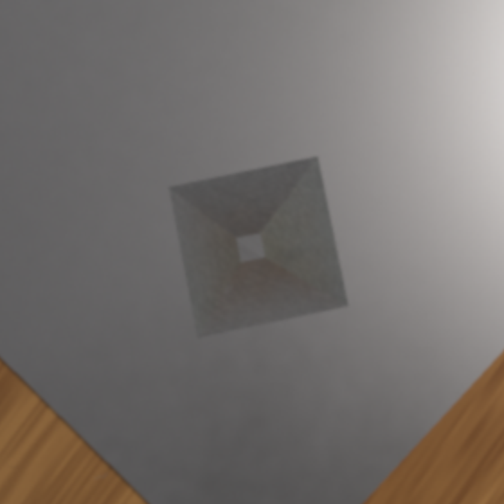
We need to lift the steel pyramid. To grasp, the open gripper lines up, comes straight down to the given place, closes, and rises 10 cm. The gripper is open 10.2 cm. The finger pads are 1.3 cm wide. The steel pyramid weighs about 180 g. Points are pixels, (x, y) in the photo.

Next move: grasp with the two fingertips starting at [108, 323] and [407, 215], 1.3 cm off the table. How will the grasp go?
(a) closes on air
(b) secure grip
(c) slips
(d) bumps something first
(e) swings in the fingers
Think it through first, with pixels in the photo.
Way in: clear.
The fingers overlap it by 0.9 cm from their tips.
They meet a corner or a slope.
That's too steep for friction to hold.
Answer: c
